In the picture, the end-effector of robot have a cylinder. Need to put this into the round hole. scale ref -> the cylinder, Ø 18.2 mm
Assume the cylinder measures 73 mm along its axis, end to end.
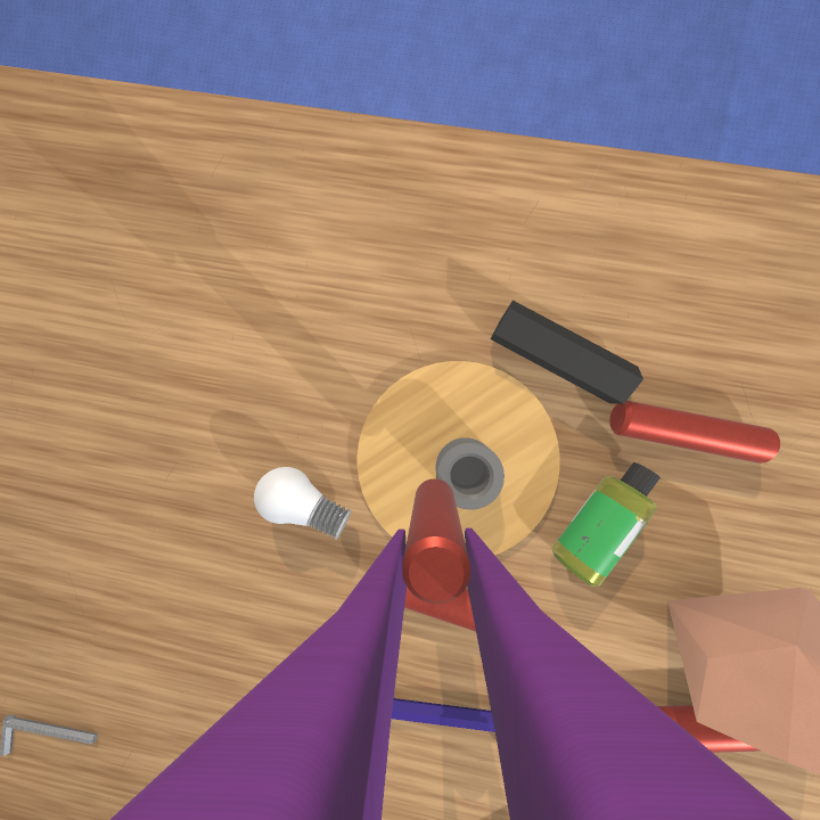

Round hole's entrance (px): (470, 476)
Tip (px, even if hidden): (434, 497)
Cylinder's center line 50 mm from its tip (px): (435, 539)
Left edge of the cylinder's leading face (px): (419, 496)
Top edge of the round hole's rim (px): (470, 456)
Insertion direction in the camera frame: [0.06, -0.03, 1.00]

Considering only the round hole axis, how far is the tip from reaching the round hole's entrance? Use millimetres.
Unclear when looking along the axis: about 0 to 4 mm. A side view would settle it.
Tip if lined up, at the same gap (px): (470, 477)

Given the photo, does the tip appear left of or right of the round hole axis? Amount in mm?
Left, 17 mm

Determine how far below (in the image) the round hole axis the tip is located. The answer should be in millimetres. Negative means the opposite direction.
9

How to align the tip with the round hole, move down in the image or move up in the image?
Up

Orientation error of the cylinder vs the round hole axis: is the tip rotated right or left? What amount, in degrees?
0 deg
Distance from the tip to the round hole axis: 19 mm
